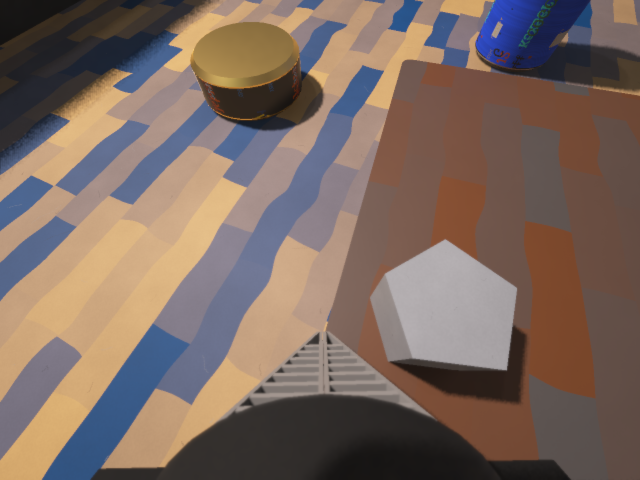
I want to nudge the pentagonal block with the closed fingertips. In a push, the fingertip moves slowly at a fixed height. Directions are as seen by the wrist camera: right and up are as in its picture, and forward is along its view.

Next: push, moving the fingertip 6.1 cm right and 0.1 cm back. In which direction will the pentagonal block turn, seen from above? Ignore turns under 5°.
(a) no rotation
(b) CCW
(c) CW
b
